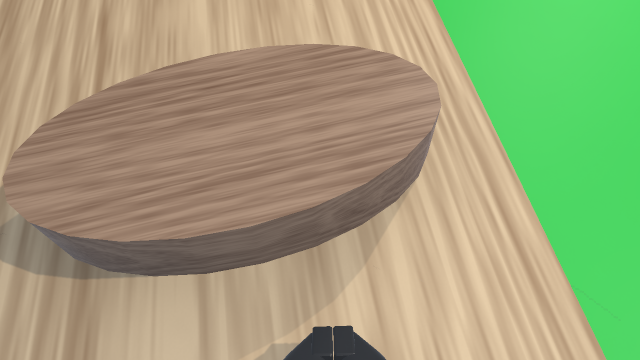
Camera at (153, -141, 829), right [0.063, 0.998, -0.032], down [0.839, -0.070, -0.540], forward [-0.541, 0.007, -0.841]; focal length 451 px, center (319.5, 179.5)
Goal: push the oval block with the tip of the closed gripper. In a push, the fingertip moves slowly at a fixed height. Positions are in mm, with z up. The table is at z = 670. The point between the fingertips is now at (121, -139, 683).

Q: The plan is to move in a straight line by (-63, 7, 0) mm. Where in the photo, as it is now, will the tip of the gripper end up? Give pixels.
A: (338, 174)

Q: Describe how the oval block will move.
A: It slides, and turns counterclockwise by about 15° (seen from above).
